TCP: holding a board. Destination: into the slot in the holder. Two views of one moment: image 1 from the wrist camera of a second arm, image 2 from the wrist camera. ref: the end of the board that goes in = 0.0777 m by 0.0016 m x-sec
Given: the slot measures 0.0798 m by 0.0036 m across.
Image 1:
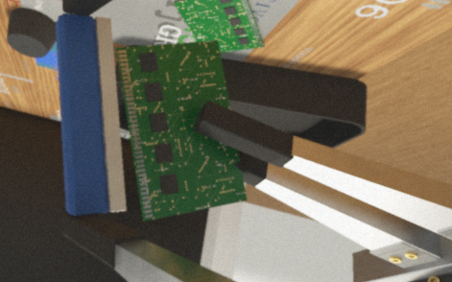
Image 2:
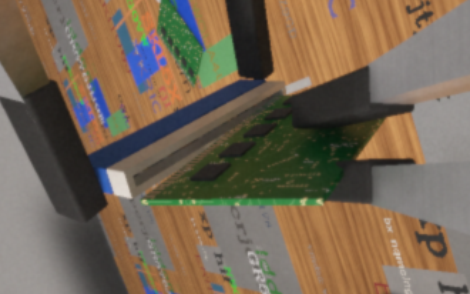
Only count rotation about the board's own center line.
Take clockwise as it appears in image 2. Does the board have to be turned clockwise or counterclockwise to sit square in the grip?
Clockwise
